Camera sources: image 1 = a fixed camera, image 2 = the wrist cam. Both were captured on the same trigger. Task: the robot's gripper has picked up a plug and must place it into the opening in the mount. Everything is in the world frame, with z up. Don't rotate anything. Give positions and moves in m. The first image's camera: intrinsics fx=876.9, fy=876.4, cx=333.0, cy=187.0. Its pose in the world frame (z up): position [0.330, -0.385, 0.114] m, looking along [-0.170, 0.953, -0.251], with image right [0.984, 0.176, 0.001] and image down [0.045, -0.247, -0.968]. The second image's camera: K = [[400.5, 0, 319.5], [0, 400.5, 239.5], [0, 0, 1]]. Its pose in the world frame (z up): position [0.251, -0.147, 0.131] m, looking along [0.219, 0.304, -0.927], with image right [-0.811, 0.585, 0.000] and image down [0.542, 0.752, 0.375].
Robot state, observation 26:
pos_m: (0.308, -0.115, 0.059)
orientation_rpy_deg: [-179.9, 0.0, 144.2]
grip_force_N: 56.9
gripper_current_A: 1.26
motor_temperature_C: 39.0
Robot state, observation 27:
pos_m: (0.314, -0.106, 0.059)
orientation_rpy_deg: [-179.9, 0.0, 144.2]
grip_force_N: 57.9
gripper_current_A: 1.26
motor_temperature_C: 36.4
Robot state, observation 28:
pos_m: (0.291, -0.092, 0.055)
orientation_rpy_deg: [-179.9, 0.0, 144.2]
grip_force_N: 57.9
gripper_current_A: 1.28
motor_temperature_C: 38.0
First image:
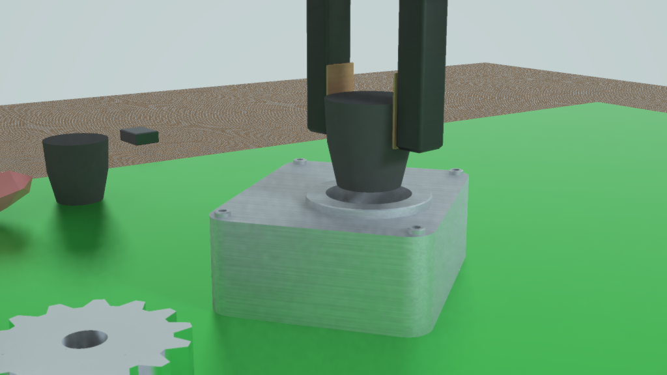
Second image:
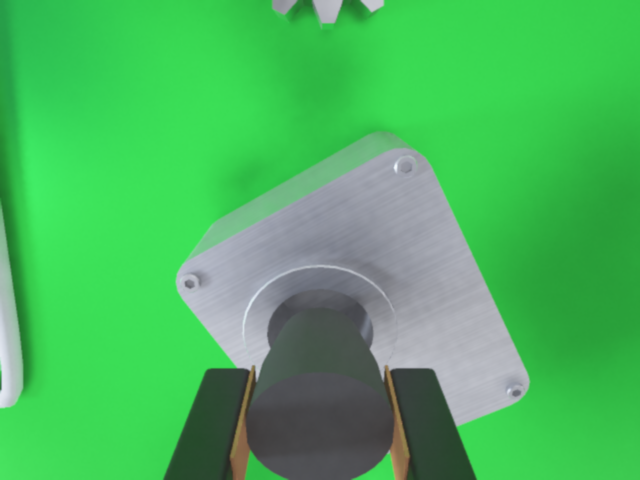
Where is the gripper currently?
(0.291, -0.092, 0.055)

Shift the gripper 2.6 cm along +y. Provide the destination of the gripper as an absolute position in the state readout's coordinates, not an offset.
(0.291, -0.066, 0.055)
